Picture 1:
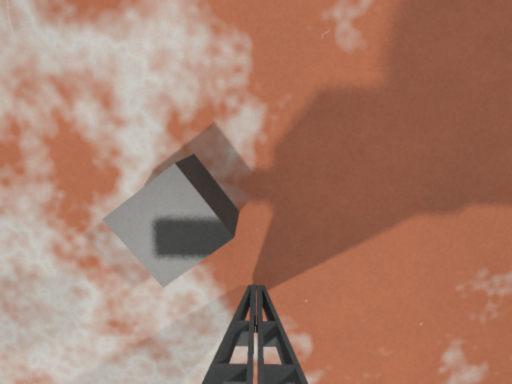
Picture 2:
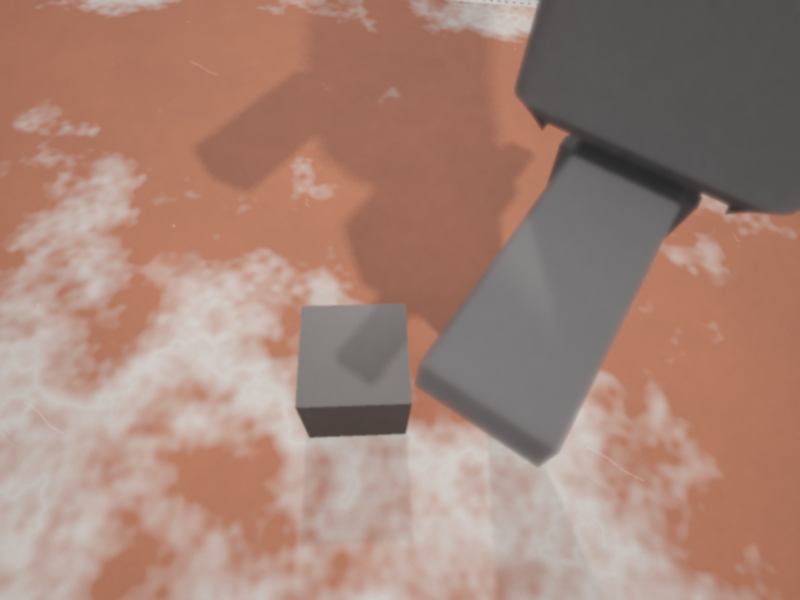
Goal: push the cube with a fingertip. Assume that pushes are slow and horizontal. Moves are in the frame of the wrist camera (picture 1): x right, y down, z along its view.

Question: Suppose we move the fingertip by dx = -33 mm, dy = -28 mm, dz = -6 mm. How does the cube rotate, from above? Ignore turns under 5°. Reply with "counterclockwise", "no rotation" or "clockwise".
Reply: clockwise

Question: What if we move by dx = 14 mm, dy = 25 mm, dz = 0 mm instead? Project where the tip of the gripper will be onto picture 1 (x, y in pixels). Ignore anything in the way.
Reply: [285, 346]

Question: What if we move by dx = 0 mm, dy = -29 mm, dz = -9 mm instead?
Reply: [256, 234]
